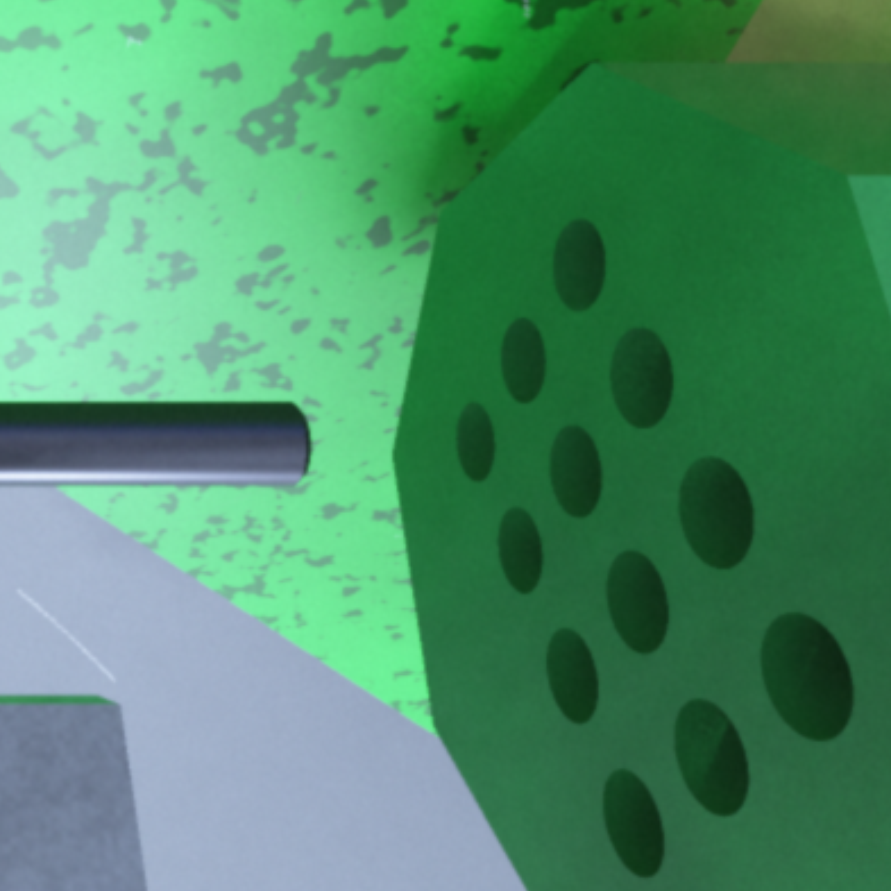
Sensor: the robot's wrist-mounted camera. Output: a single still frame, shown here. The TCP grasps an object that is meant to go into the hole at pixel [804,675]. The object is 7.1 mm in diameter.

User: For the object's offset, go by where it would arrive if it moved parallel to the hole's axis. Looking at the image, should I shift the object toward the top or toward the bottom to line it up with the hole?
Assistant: Shift it toward the bottom of the image.
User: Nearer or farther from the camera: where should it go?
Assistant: nearer
